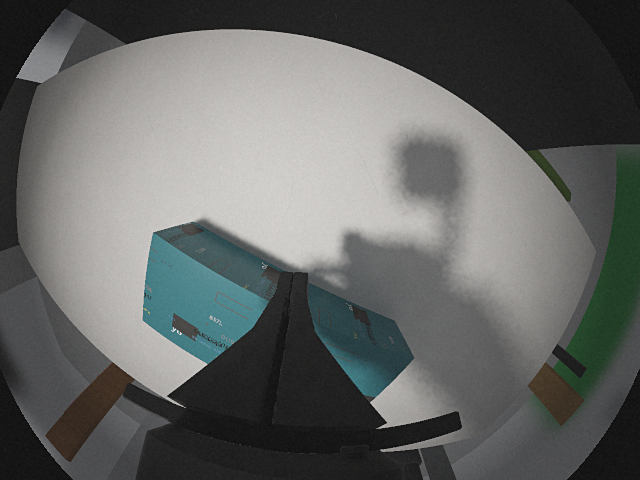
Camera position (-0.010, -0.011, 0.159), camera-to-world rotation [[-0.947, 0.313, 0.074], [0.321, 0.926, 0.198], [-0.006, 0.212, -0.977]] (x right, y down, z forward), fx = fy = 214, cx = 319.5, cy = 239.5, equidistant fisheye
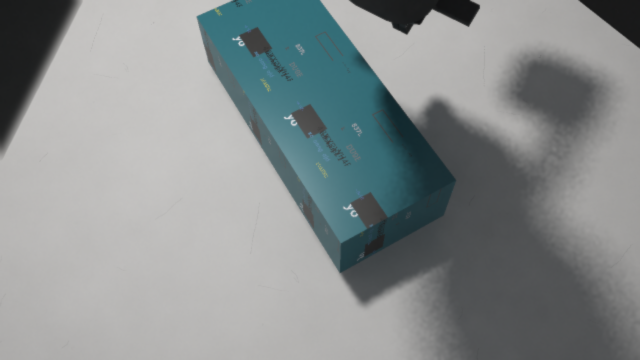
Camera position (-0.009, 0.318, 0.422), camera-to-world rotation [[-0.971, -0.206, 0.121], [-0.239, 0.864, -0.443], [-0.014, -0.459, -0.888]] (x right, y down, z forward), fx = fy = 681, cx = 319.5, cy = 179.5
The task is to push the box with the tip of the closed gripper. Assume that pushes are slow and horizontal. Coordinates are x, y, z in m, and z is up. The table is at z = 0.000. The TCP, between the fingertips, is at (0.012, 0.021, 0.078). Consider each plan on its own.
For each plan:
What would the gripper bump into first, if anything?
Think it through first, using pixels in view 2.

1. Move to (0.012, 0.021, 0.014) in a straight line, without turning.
Path of the gripper's tip: (406, 20) to (397, 78)
Height above the table: 0.078 m to 0.014 m
After 0.056 m, a finger hits the box at (366, 61).
Answer: The box

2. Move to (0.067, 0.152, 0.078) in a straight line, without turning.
Path of the gripper's tip: (406, 20) to (269, 177)
Height above the table: 0.078 m to 0.078 m
Nothing is in the way.
Answer: Nothing

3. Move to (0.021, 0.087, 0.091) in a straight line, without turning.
Path of the gripper's tip: (406, 20) to (373, 88)
Height above the table: 0.078 m to 0.091 m
Nothing is in the way.
Answer: Nothing

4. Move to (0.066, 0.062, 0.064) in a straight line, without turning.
Path of the gripper's tip: (406, 20) to (310, 68)
Height above the table: 0.078 m to 0.064 m
Nothing is in the way.
Answer: Nothing
